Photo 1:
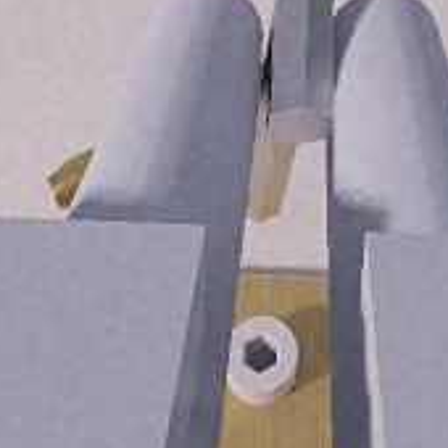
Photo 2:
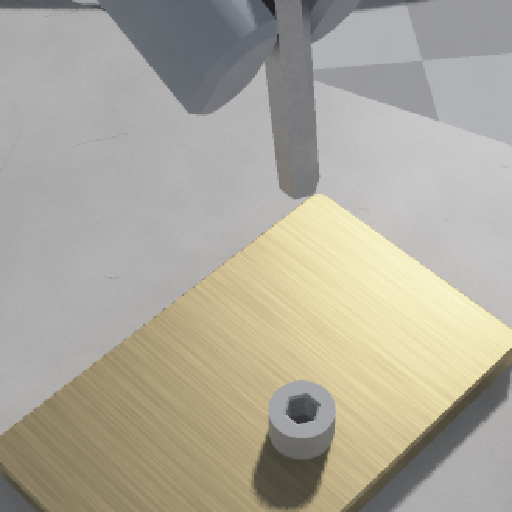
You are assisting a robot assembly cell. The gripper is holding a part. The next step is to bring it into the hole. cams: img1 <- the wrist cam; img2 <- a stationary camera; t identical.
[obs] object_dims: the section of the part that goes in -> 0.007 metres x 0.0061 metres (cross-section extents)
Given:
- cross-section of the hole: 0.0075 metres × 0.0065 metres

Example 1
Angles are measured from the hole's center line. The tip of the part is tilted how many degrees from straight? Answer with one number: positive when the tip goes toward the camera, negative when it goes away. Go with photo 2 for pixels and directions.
-5°
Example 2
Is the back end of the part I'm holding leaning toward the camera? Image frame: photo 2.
Yes.
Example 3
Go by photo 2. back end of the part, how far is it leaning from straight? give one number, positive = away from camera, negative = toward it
-5°
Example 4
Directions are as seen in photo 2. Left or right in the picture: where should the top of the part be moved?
Right
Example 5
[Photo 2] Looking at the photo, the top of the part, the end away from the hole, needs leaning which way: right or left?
right
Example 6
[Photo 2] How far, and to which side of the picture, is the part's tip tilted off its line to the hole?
4° to the right
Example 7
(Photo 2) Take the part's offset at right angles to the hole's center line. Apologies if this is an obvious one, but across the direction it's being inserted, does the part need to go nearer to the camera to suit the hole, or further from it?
nearer
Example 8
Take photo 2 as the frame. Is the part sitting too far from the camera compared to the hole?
Yes
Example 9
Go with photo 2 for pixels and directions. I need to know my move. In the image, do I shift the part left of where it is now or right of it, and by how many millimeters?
Right of it, 1 mm
